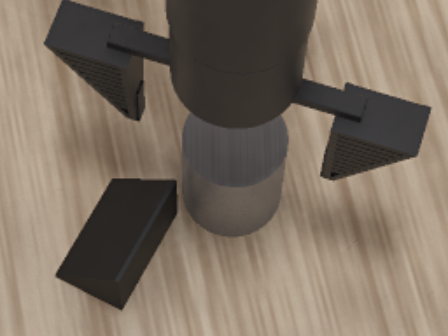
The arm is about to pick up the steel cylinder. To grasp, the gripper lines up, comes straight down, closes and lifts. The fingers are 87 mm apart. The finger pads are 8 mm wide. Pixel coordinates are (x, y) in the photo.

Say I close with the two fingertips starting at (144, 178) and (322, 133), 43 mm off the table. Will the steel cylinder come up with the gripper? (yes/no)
yes
